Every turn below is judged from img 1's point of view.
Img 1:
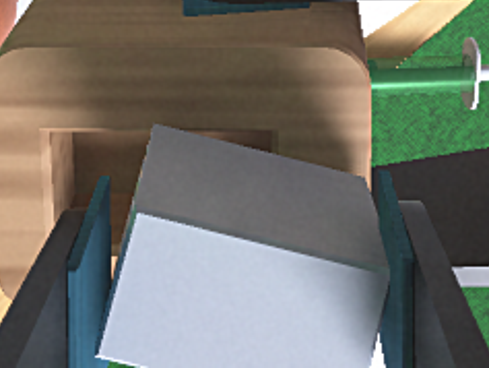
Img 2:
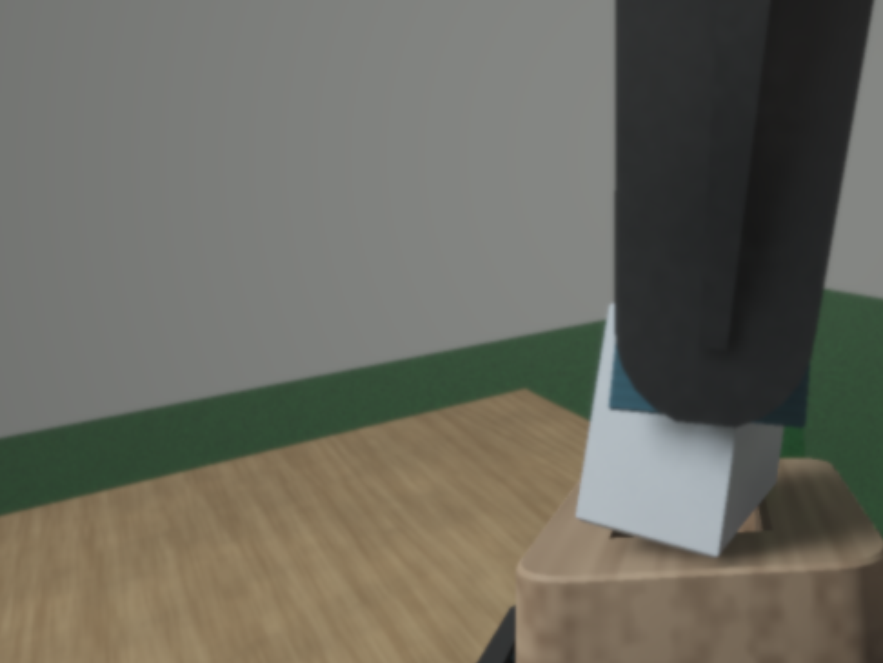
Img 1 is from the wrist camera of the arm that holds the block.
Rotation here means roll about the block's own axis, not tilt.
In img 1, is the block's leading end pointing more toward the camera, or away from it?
Away

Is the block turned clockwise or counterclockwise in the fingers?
Clockwise

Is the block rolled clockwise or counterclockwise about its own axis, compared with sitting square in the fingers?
Clockwise
